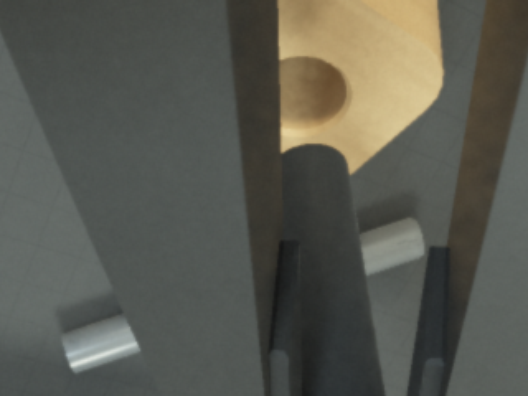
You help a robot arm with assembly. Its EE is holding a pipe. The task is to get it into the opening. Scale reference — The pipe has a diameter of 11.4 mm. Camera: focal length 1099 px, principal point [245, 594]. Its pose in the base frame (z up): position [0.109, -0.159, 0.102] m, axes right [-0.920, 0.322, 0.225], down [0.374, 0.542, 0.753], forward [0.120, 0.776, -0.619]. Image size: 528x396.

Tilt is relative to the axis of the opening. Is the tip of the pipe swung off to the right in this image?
No.

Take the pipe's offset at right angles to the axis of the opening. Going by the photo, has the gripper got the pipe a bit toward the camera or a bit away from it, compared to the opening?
A bit toward the camera, 7.1 mm.

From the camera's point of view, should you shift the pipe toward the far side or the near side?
The far side

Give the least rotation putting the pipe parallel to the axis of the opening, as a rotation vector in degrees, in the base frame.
[1, 5, -2]

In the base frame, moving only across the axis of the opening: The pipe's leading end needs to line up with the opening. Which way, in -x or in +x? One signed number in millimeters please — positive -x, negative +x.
-2.1

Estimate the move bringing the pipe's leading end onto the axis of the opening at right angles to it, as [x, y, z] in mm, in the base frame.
[2.1, 6.5, -2.2]

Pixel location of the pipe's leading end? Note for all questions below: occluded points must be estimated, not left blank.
[307, 174]

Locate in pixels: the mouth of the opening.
[300, 98]

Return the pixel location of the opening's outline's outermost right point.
[347, 95]

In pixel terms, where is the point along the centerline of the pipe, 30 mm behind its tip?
[334, 358]

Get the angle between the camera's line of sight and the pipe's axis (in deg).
48 deg

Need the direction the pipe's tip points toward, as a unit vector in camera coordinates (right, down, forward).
[-0.09, -0.93, 0.36]

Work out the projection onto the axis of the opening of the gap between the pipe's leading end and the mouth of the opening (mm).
20.9 mm

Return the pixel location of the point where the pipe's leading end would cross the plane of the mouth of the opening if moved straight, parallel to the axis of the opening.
[304, 59]

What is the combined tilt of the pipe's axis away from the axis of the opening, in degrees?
5 deg
